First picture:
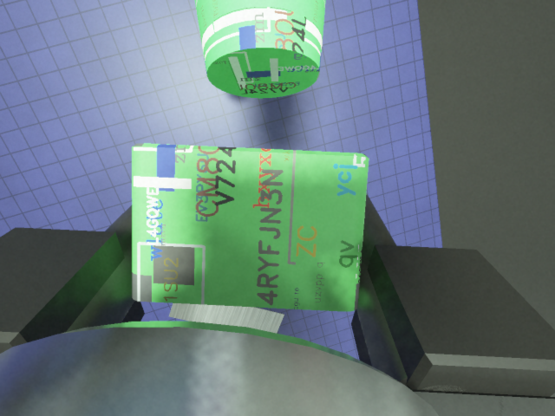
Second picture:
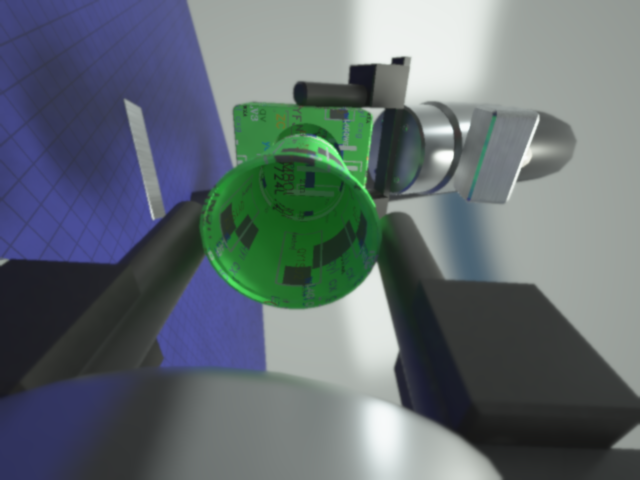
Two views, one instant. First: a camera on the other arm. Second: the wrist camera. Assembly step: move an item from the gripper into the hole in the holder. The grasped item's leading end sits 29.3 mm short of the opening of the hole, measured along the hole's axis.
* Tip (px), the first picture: (263, 78)
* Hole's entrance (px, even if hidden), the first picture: (261, 162)
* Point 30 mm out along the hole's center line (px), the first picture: (264, 76)
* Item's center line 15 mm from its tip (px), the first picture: (262, 33)
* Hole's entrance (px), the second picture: (305, 161)
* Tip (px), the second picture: (303, 175)
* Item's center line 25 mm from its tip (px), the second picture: (299, 196)
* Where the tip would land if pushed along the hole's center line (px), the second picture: (305, 162)
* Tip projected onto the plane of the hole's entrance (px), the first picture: (260, 162)
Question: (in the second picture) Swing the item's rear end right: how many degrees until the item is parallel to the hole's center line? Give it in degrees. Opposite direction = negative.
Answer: 1
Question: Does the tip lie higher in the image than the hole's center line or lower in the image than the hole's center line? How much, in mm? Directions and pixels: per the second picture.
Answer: 0 mm
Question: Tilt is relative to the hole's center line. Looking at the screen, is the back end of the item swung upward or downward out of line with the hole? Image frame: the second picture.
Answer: downward
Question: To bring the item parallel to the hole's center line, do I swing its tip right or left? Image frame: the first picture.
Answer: Left
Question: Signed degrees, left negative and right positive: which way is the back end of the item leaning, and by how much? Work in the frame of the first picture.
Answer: -5°
